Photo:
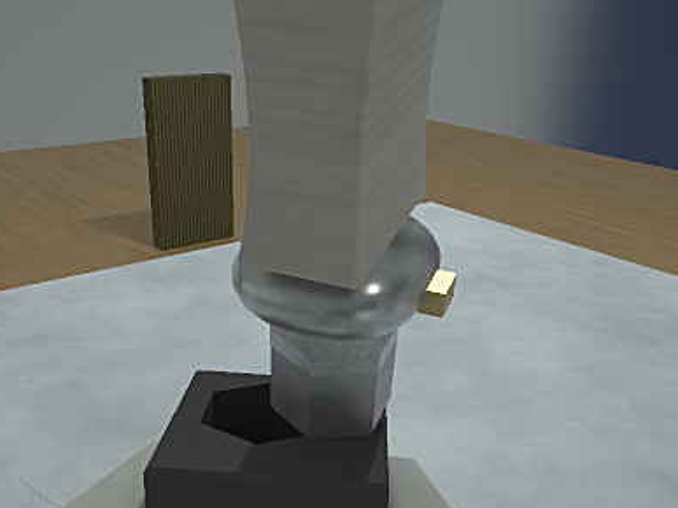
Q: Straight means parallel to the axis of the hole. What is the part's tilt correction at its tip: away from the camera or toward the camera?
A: The tip needs 12° toward the camera.
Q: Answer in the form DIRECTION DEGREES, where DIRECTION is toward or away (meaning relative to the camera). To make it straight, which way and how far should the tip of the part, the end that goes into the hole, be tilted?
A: toward 12
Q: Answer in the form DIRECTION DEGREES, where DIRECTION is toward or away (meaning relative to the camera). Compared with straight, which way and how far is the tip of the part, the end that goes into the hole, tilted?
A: away 12
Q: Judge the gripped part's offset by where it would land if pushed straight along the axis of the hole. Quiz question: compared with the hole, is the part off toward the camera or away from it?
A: Toward it
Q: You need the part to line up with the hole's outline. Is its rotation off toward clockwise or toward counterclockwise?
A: It's off toward clockwise.
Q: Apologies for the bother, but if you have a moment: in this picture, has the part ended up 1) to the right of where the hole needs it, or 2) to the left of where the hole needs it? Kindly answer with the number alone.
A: 1
